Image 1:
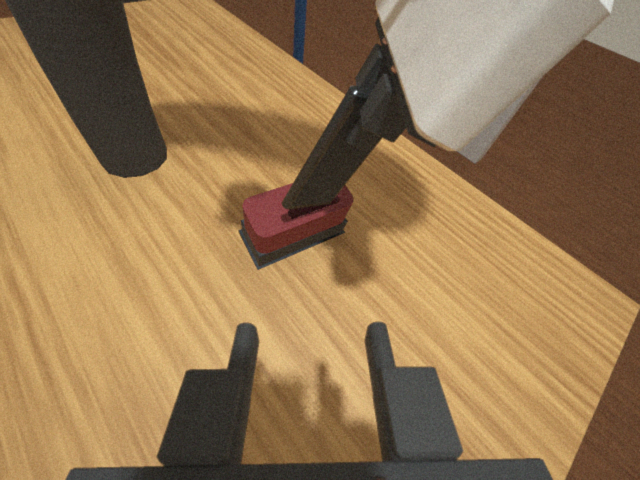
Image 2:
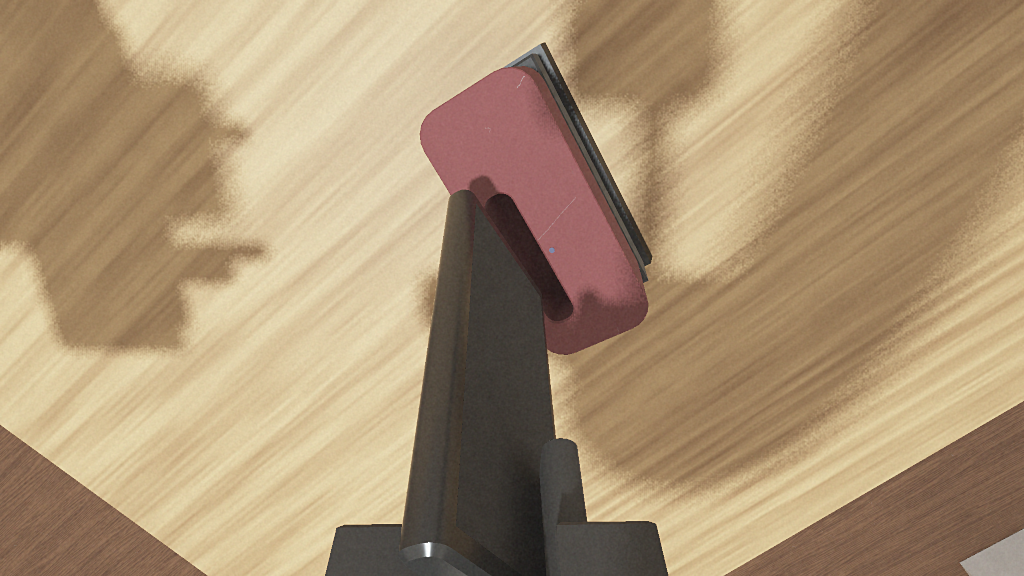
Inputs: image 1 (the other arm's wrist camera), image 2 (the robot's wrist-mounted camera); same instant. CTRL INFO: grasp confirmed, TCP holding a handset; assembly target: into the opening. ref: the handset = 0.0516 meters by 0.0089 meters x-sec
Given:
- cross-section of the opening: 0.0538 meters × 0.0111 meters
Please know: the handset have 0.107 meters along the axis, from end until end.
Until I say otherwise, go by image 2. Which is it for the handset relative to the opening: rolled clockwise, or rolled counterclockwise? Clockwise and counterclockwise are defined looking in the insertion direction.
Clockwise
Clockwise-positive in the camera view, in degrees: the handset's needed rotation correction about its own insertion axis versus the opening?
-2°
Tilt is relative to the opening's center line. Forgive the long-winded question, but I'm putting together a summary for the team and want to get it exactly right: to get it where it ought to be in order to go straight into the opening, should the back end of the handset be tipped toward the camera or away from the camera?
Toward
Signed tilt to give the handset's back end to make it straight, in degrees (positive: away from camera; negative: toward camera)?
-13°
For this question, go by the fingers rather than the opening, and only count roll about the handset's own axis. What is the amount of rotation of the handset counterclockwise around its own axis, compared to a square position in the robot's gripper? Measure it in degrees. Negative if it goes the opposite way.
30
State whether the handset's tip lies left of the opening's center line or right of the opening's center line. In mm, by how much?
Left, 11.6 mm
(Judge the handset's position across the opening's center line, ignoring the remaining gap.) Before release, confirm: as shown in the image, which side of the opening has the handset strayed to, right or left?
Left
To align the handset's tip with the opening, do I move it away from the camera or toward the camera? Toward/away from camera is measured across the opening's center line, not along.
Away
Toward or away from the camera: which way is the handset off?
Toward the camera
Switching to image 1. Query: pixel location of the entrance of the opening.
(314, 205)
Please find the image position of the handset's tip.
(307, 203)
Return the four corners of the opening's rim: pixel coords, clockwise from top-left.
(286, 210), (335, 192), (341, 201), (291, 219)
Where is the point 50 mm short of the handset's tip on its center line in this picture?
(335, 162)
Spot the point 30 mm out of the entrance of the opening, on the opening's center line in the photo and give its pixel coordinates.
(320, 186)
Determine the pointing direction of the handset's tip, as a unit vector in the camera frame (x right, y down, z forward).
[-0.46, 0.51, 0.73]
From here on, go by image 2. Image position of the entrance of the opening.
(530, 260)
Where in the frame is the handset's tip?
(498, 250)
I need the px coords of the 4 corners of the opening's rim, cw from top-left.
(479, 204), (506, 189), (577, 314), (551, 325)
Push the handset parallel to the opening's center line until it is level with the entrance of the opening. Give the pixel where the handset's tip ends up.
(505, 235)
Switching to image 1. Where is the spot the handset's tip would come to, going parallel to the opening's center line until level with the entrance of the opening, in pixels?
(304, 212)
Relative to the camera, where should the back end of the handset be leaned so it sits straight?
Toward the camera
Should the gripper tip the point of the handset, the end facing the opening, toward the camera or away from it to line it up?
Away from it
